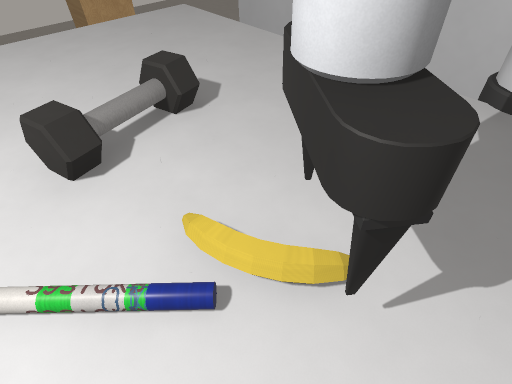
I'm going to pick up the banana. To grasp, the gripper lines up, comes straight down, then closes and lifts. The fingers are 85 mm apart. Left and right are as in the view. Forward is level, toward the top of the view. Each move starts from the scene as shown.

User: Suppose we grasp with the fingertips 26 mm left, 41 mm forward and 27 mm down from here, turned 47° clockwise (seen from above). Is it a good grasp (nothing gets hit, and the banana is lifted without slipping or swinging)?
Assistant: No

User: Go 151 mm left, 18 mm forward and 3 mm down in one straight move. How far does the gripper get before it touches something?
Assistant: All the way

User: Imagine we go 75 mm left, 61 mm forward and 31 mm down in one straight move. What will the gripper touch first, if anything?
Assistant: The banana

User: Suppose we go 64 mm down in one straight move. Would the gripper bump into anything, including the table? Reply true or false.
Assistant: true

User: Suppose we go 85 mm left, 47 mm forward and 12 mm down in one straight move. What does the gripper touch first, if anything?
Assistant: Nothing

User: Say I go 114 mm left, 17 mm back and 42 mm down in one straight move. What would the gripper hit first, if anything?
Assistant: The banana
